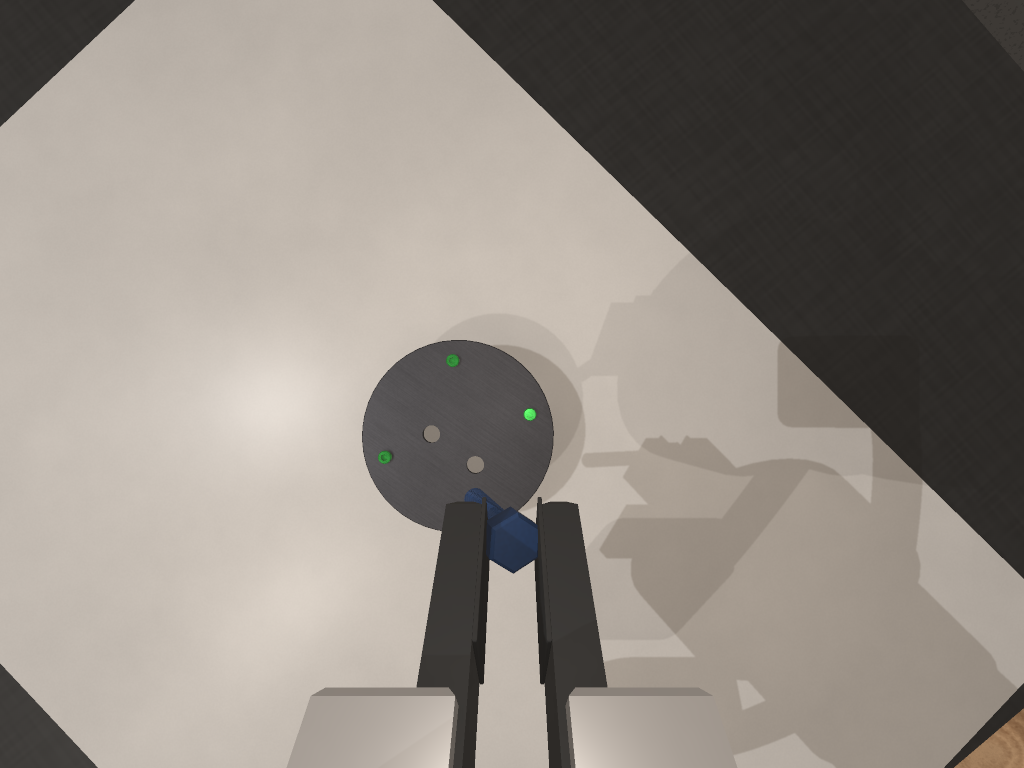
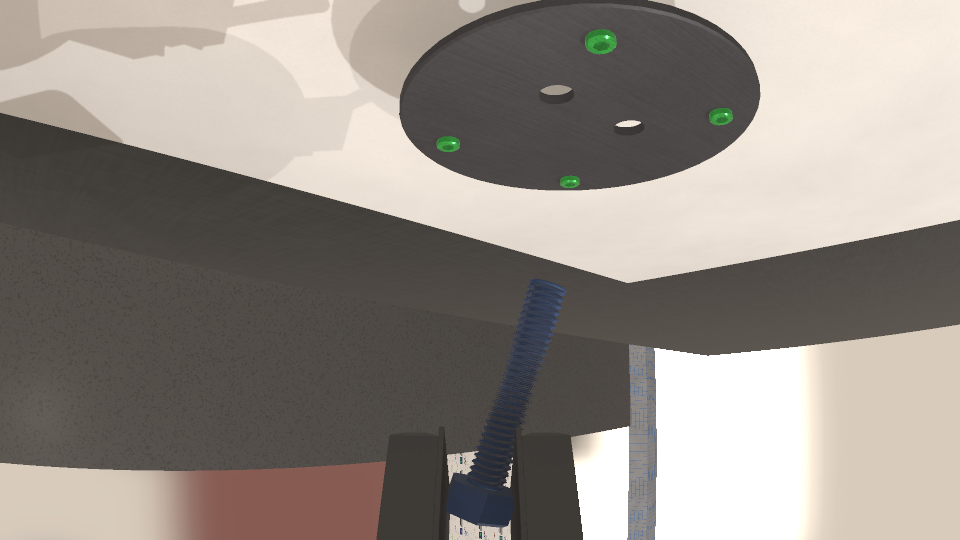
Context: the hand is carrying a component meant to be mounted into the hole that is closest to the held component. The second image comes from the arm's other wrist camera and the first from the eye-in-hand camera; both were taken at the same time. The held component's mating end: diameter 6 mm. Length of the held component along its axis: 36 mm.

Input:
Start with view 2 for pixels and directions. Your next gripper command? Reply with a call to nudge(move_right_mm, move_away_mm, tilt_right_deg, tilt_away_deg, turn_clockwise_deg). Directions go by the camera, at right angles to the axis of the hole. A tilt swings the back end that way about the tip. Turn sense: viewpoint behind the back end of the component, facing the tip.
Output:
nudge(2.8, 3.1, 18, 0, 0)

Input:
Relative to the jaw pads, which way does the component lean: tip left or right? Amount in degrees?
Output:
right, 18°
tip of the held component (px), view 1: (474, 498)
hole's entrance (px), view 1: (475, 465)
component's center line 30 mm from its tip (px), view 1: (506, 533)
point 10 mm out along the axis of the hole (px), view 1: (472, 470)
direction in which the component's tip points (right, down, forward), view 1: [-0.30, 0.07, 0.95]
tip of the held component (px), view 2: (548, 284)
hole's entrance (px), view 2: (556, 94)
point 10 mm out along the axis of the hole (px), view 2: (559, 145)
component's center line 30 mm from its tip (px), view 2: (486, 478)
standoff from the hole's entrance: 34 mm
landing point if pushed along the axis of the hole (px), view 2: (539, 86)
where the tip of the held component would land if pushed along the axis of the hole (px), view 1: (484, 472)

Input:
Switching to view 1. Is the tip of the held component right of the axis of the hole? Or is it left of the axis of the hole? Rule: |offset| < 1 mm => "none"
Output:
right

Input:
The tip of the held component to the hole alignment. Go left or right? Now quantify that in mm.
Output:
left, 3 mm
